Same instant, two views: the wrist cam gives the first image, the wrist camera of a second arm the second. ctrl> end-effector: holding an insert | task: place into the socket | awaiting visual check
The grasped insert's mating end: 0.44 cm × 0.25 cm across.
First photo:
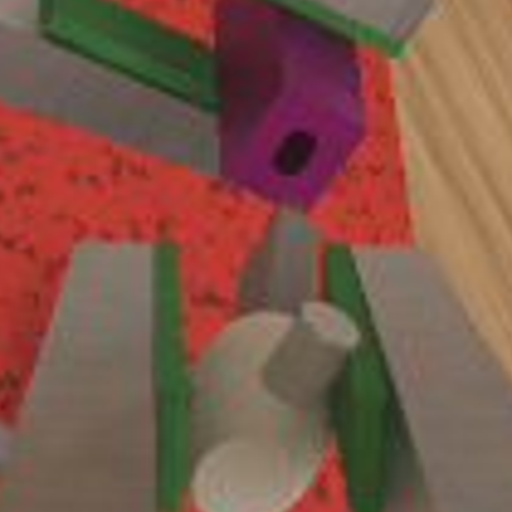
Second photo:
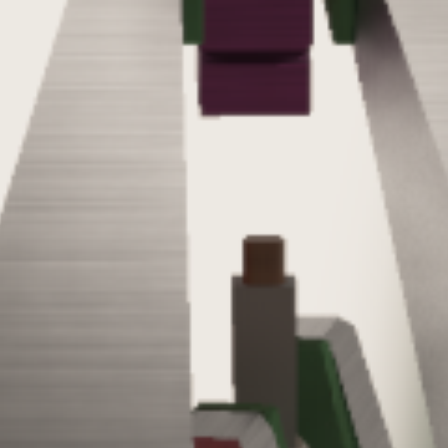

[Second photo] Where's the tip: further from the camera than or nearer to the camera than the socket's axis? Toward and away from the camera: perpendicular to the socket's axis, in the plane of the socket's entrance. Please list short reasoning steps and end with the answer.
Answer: The second photo: tip at (263, 239), socket at (252, 97)
The first photo: tip at (284, 219), socket at (294, 153)
Let g be the gap along the axis, d the offset away from the second photo's camera, and s the offset to the right in the second photo
s ≈ 1.5 mm
In the second photo it looks 14.6 mm out along the axis: 0.91 g - 0.42 d = 14.6
In the first photo it looks -1.4 mm across the axis (right is positive): 0.84 d + 0.54 s = -1.4
Solving: g = 14.8 mm, d = -2.6 mm
Answer: Nearer

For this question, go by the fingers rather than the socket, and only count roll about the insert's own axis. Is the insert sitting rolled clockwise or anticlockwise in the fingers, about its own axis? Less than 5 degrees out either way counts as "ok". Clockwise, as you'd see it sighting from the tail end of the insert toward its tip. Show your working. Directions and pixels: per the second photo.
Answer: Across its tip, its midline runs from (242, 239) to (284, 238)
Square in the fingers, that would run from (245, 235) to (283, 242)
So it's rolled about 27° clockwise
Answer: Clockwise

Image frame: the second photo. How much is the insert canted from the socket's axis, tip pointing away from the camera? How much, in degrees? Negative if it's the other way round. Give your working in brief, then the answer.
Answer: Tip at (263, 239)
10 mm back along its center line: (264, 330)
If it were straight, that would be at (262, 323)
The difference has a component of 7.6 px nearer to the camera
At about 5.22 px/mm, that's 7.6 / 5.22 = 1.5 mm
Its tail end leans asin(1.5 / 10) = 9° that way, so its tip points further from the camera
Answer: 9

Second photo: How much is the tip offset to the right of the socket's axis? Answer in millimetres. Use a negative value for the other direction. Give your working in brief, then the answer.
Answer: Tip at (263, 239), socket at (252, 97)
Gap along the axis ≈ 14.8 mm
Pushed straight in, it lands at (266, 108)
Its miss has a component of 14.3 px to the right
Scale that way ≈ 9.86 px/mm
Offset = 14.3 / 9.86 = 1.5 mm
Answer: 1.5
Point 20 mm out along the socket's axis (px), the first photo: (306, 276)
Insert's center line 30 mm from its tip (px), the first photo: (255, 409)
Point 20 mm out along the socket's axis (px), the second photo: (249, 269)
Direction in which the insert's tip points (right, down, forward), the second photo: [-0.01, -0.99, -0.16]
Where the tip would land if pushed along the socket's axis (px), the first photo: (276, 130)

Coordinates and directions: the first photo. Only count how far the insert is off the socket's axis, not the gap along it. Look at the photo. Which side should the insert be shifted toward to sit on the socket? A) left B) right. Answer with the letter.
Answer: B
